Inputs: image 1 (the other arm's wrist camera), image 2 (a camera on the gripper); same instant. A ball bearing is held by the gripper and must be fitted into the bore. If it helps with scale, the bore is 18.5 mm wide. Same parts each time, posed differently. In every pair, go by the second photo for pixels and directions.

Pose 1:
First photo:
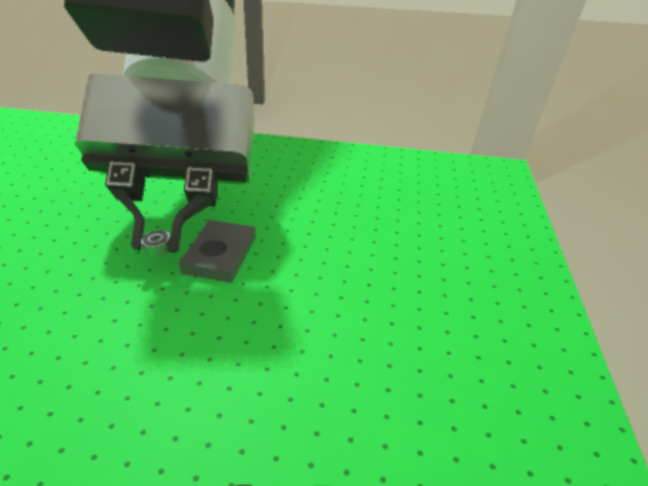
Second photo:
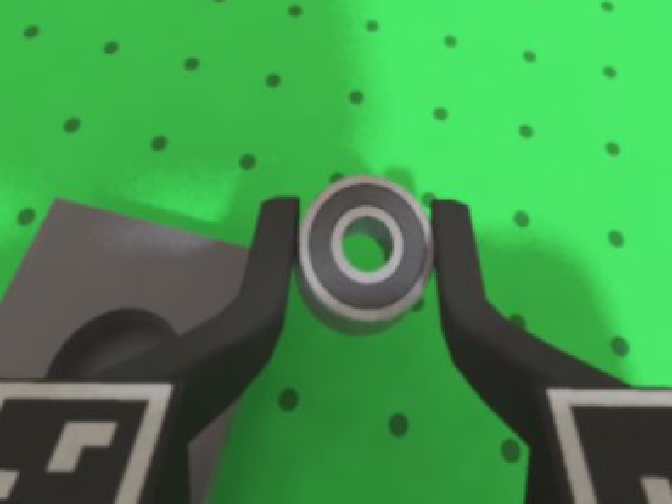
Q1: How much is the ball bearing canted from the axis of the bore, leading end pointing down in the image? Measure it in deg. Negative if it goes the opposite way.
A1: -1
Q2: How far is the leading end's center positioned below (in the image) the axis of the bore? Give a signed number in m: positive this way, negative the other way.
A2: -0.0134
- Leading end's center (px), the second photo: (359, 260)
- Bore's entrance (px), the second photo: (114, 387)

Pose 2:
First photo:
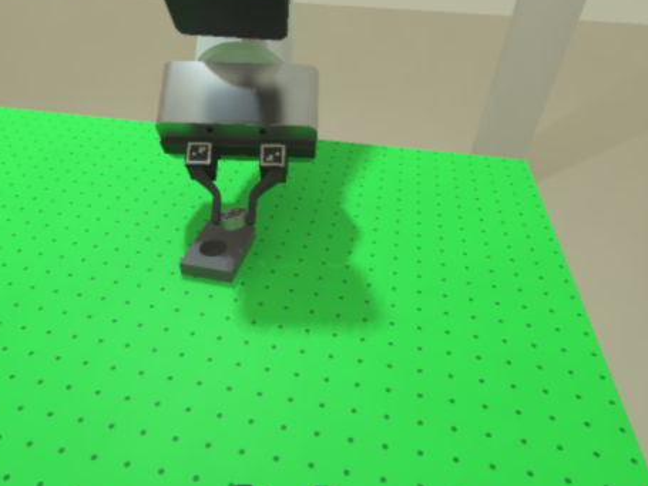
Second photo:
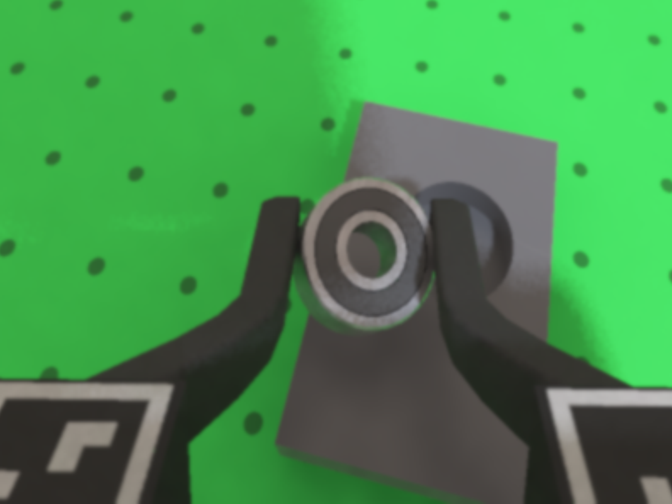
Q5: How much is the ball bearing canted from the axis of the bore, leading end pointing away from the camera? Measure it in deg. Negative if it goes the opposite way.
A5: 6
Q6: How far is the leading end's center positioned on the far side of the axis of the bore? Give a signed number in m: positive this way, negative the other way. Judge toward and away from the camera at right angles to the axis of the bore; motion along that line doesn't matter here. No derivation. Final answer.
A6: -0.0104
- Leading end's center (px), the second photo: (356, 259)
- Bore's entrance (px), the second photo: (454, 239)
